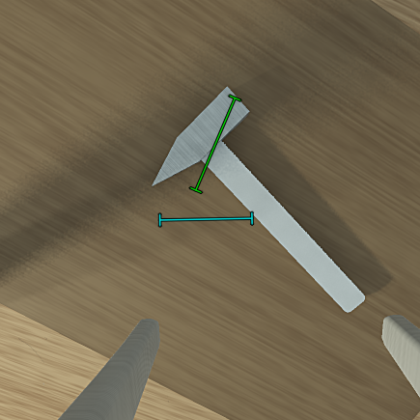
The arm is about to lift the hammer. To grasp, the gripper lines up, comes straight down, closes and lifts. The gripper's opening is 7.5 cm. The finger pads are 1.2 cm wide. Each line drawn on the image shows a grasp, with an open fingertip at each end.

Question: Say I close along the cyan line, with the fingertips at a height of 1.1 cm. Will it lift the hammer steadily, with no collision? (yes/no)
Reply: no
